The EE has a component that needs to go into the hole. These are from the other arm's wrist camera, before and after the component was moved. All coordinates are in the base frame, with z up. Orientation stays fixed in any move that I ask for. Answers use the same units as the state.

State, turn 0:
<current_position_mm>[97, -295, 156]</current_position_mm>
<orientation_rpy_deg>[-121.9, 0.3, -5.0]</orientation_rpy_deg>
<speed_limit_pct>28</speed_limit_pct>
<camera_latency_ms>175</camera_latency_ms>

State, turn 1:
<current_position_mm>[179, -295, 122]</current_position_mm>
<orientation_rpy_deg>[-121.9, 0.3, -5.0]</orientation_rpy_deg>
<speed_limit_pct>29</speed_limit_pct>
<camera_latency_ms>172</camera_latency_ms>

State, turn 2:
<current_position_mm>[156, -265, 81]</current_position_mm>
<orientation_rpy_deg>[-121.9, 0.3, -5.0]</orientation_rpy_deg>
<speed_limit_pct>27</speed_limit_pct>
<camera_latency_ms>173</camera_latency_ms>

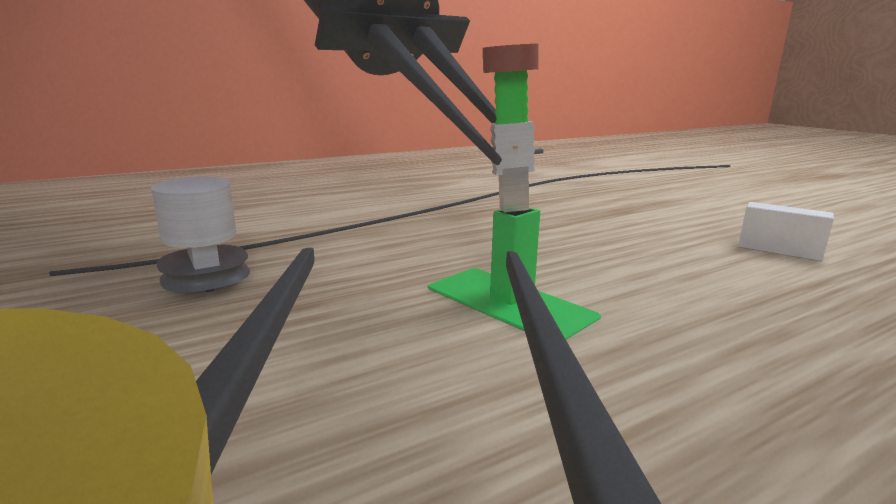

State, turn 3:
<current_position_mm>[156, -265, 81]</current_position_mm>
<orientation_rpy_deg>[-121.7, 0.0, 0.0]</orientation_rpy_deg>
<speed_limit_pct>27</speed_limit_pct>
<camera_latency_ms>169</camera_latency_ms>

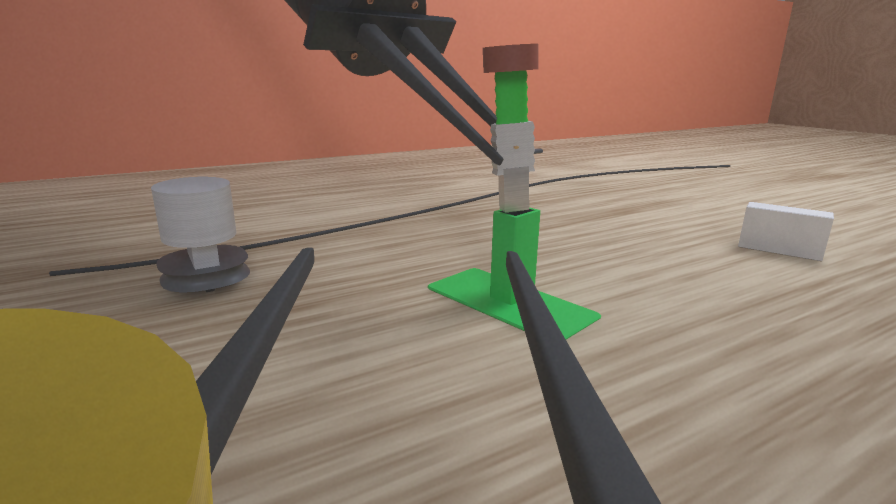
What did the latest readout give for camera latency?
169 ms
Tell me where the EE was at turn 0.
[97, -295, 156]
